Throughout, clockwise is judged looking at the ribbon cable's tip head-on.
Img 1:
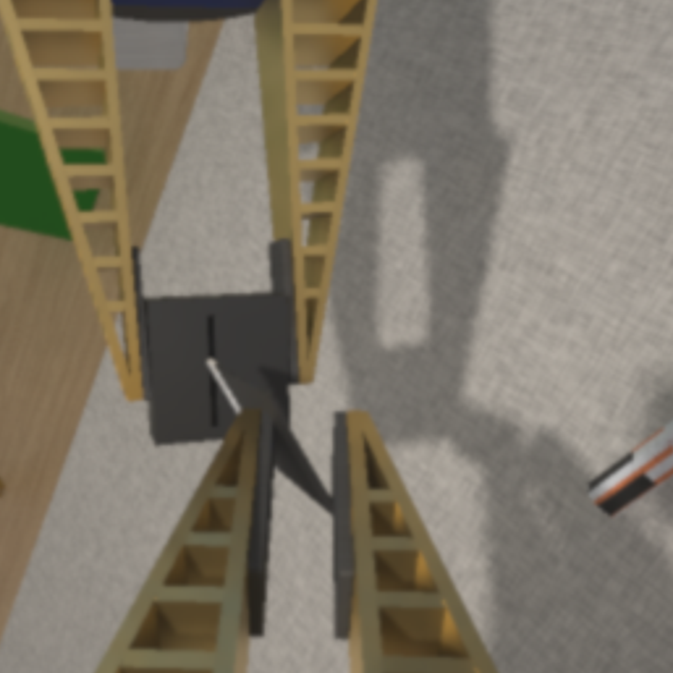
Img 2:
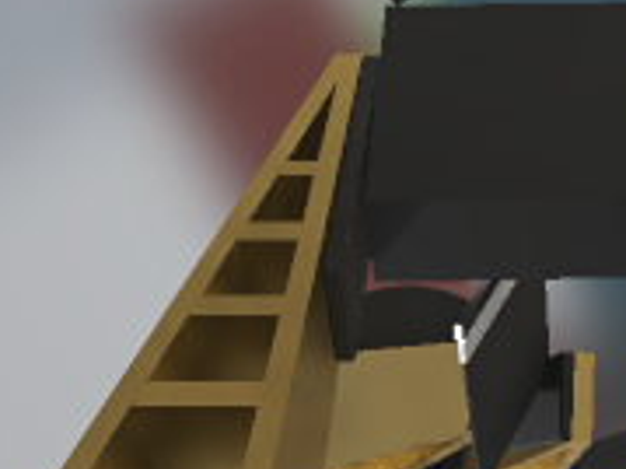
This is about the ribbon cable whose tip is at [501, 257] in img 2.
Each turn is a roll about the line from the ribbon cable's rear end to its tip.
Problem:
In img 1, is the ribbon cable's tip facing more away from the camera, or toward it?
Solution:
Away
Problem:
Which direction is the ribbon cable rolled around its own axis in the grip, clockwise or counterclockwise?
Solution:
Clockwise
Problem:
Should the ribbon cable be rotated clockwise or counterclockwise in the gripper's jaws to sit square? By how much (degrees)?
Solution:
Counterclockwise, 31°
